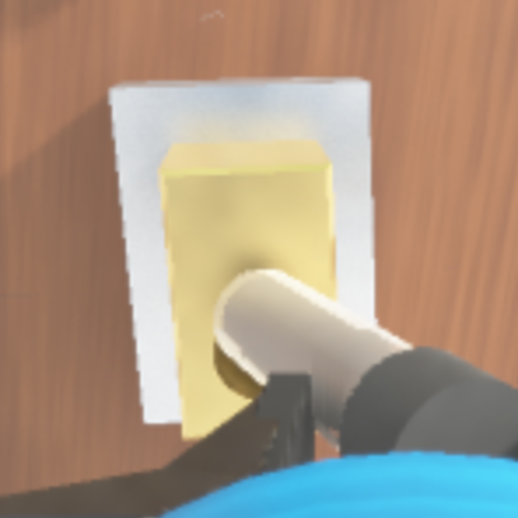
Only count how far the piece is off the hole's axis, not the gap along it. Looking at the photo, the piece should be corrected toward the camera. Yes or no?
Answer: No

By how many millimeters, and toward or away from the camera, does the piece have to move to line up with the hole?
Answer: 9.1 mm away from the camera.

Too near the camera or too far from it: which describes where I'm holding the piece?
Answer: Too near the camera.

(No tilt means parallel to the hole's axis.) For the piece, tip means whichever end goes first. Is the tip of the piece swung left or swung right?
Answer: It's swung left.
